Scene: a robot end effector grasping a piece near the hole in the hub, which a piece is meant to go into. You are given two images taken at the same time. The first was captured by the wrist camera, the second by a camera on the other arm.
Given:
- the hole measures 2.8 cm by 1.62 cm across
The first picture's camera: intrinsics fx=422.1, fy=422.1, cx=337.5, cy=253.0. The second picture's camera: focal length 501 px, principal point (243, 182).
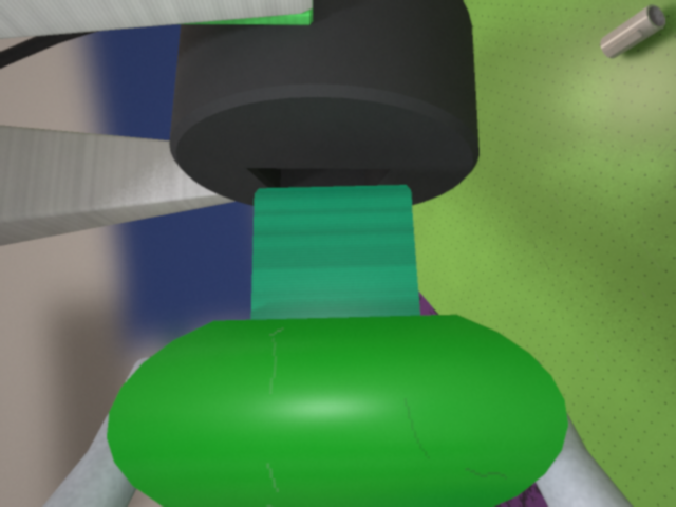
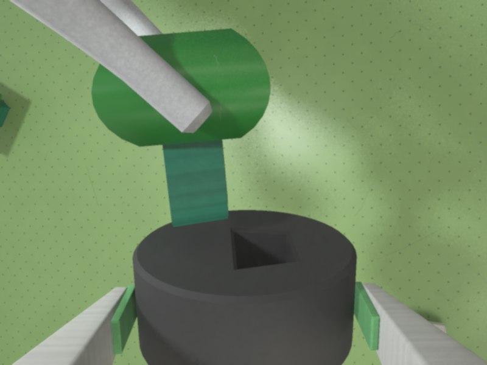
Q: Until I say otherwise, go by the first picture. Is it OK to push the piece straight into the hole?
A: No. Swing the piece's rear end 2° left and 4° away from the camera, pivoting on its tip. Move the piece 2.7 mm left and 17.3 mm away from the camera. Then slide it straight in.
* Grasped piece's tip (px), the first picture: (333, 202)
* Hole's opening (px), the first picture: (320, 183)
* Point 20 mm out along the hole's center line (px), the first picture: (318, 269)
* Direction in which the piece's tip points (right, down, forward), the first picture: [-0.03, -0.97, 0.26]
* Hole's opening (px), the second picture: (263, 245)
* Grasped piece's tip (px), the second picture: (202, 210)
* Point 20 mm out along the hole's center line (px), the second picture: (263, 178)
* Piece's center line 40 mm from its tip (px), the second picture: (187, 68)
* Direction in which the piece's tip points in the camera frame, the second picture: [0.08, 0.97, 0.24]
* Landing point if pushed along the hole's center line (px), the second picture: (203, 242)
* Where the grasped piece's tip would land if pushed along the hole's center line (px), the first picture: (333, 152)
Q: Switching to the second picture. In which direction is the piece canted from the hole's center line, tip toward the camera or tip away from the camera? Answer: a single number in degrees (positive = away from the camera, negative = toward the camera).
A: -2
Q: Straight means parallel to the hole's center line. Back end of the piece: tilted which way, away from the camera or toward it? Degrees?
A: Away from the camera, 2°
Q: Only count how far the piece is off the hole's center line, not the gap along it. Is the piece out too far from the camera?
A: Yes
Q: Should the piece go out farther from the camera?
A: No
